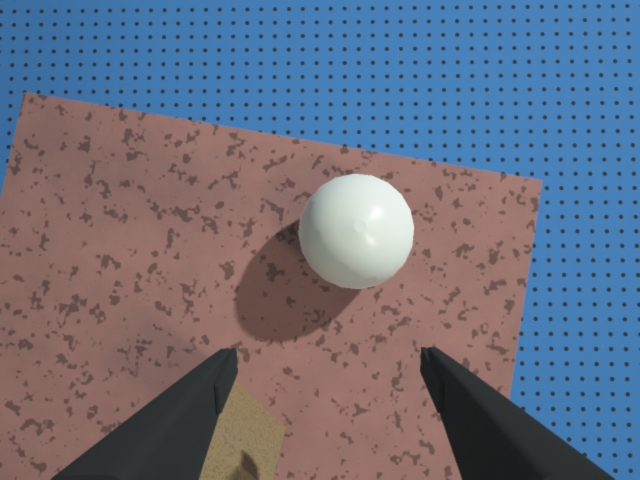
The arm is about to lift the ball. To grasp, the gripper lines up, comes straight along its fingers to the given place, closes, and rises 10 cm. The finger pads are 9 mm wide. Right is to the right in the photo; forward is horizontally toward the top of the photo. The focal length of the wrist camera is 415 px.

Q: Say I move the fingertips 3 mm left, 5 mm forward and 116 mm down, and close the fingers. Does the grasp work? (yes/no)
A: no

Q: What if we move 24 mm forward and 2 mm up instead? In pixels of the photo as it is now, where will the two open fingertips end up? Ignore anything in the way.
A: (237, 291) and (420, 289)
